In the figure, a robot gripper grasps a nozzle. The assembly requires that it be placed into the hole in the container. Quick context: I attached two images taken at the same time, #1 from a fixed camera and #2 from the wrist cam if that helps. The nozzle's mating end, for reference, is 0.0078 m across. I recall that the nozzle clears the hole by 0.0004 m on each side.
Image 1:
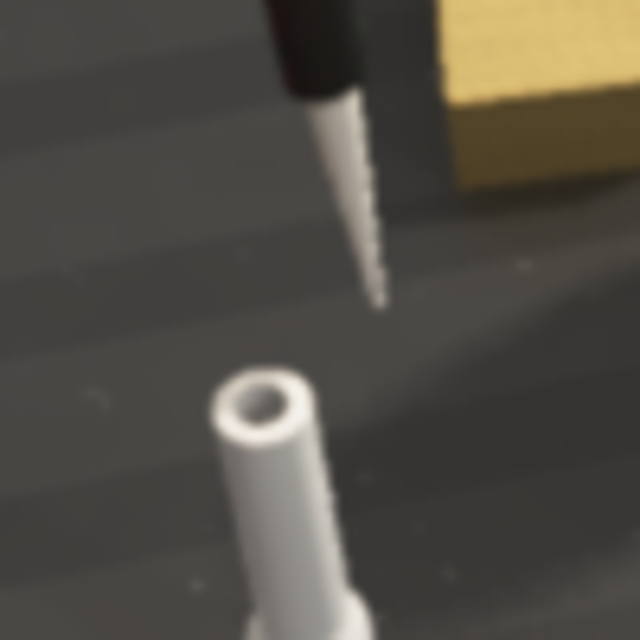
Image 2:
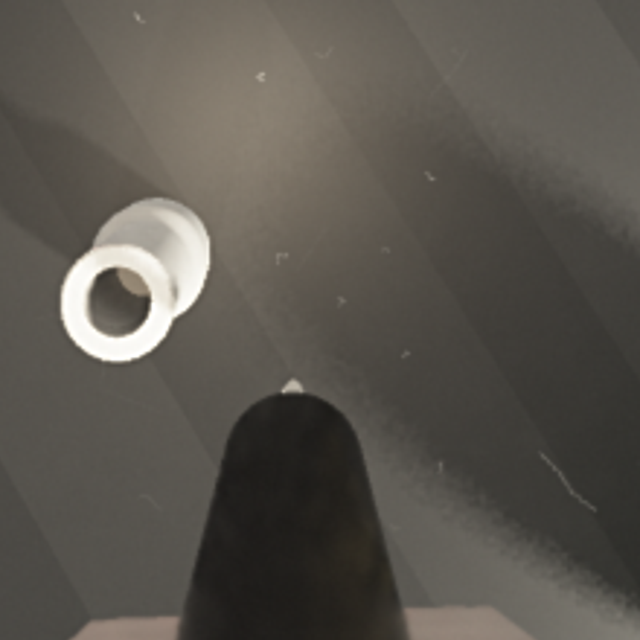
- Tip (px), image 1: (378, 302)
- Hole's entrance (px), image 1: (261, 405)
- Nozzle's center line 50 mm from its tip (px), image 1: (324, 69)
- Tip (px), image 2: (293, 386)
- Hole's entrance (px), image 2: (117, 302)
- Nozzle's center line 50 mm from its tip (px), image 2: (293, 466)
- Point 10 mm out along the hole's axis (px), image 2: (109, 311)
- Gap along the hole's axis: 2.5 mm
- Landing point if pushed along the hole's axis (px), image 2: (292, 383)
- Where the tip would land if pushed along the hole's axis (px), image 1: (380, 313)
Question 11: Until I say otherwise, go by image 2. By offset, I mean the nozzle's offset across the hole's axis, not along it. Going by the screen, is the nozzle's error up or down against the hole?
The error is down on the screen.
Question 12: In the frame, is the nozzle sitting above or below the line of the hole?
Below
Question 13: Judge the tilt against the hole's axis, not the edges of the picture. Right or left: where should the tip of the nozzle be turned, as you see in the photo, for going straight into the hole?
left
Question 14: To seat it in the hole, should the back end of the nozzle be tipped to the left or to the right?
right
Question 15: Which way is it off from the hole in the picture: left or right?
Right
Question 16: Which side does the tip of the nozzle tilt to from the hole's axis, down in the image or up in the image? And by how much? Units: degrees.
Down, 2 degrees
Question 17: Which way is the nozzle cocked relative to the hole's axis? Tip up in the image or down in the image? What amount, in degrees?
Down, 2 degrees
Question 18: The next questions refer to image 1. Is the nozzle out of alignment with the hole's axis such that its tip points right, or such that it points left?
Right
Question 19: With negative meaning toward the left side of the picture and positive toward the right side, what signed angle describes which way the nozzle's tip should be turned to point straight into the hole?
-2°
